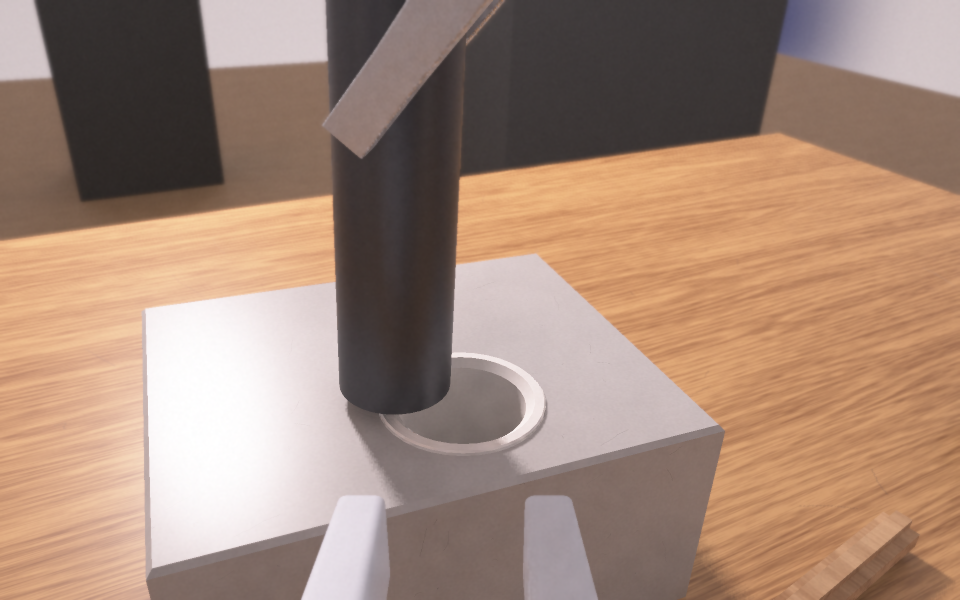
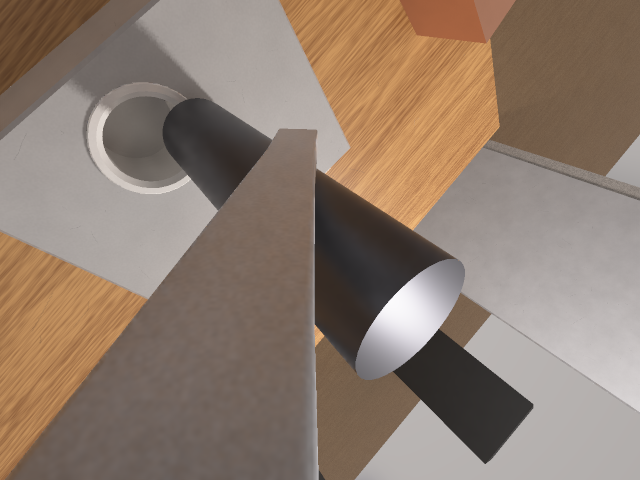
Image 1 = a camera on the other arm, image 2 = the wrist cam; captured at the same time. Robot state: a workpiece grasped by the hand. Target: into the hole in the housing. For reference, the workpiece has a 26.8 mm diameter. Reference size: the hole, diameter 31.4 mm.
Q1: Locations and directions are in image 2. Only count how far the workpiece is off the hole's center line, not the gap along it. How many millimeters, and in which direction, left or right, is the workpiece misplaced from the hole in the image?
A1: 16.5 mm, right
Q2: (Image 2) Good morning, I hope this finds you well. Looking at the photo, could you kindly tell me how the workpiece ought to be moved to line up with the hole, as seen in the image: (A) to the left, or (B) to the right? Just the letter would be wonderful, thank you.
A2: A
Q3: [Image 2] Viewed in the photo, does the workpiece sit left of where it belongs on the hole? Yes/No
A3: No
